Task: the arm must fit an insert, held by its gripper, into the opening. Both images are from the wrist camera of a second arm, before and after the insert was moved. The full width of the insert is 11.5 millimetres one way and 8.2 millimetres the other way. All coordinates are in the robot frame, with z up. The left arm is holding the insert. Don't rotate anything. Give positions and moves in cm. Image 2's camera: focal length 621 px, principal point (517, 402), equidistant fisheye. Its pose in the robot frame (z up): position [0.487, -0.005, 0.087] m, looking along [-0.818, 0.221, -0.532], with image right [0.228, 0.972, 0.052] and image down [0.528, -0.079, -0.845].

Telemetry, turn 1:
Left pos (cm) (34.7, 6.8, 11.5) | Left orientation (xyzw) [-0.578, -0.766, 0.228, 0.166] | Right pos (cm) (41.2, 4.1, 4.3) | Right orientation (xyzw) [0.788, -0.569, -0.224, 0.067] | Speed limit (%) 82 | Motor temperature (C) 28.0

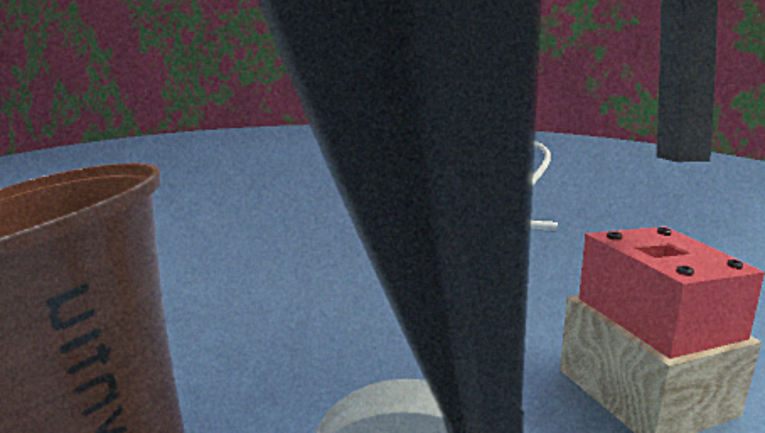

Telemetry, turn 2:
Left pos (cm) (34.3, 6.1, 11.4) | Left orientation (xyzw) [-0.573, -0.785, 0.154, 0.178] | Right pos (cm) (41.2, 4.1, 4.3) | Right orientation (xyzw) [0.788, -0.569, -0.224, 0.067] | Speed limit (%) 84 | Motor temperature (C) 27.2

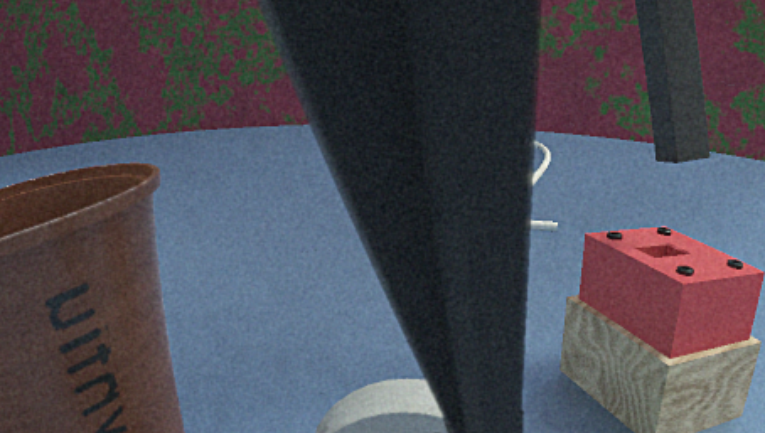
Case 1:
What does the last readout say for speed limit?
84%

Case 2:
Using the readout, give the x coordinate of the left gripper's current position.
34.3 cm
